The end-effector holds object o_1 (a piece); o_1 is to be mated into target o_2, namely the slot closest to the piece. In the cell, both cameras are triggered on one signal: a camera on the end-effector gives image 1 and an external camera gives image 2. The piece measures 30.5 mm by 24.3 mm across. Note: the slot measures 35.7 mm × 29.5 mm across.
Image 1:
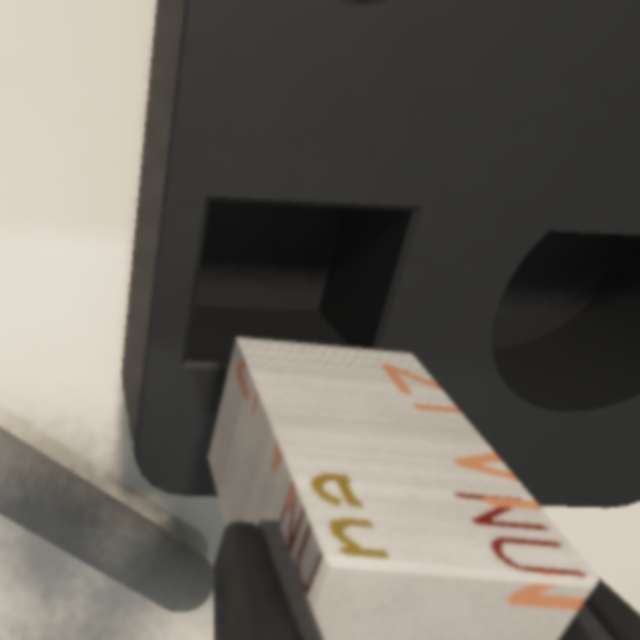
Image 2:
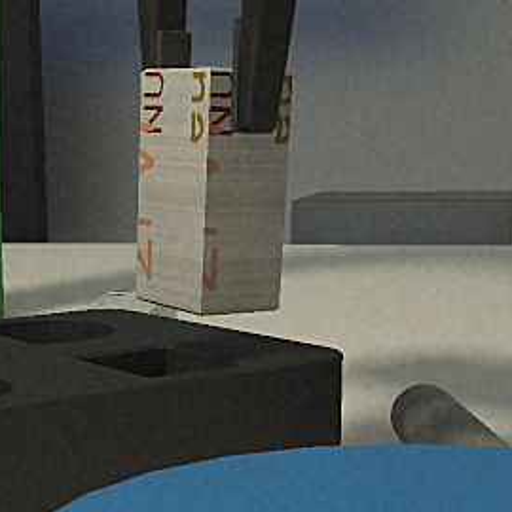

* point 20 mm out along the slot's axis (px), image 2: (156, 280)
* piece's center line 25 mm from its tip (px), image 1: (342, 484)
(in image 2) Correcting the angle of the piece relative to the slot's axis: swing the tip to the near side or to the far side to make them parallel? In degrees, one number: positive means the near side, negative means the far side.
0.8
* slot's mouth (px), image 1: (294, 291)
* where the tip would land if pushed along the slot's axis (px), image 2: (206, 351)
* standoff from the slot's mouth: 12.1 mm
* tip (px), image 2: (206, 305)
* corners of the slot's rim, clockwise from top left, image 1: (210, 202), (415, 212), (368, 369), (186, 363)
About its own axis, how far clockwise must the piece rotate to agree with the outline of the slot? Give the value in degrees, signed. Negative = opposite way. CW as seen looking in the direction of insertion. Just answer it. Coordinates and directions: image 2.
-2.3
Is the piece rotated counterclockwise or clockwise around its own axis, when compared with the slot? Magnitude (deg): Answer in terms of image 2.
2.3 degrees clockwise
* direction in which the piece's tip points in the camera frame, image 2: [-0.03, 0.96, 0.27]
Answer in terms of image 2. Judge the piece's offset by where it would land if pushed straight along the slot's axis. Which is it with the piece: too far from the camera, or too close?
Too far from the camera, 11.5 mm.
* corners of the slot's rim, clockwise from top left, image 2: (72, 356), (165, 344), (247, 362), (149, 377)
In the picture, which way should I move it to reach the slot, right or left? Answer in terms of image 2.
left
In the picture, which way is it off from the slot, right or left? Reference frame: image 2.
right
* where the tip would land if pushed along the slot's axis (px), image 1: (286, 376)
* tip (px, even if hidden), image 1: (303, 405)
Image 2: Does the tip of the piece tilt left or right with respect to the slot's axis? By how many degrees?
2.6 degrees left
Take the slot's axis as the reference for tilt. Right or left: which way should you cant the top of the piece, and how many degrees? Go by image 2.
Left, 2.6 degrees
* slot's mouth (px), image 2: (158, 359)
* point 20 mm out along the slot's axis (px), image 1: (329, 333)
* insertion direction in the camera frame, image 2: [0.02, 0.97, 0.25]
